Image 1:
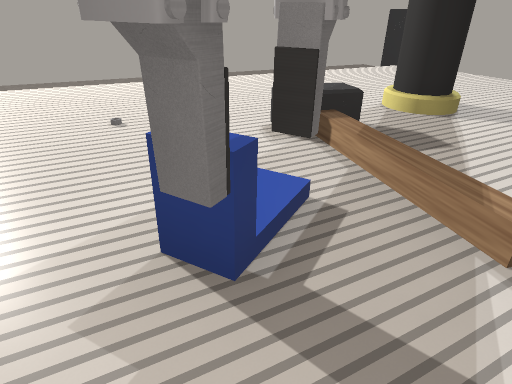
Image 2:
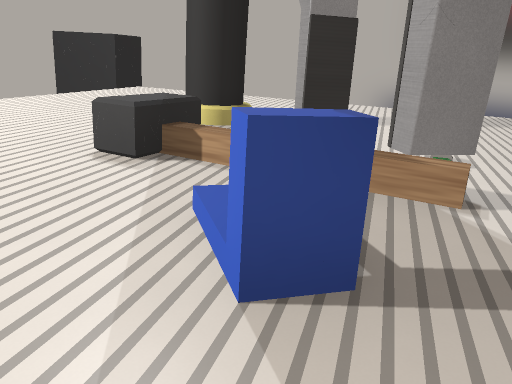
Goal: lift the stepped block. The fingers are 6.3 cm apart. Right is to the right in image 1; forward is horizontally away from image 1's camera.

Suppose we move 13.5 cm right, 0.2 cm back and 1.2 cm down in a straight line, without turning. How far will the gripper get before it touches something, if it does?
All the way
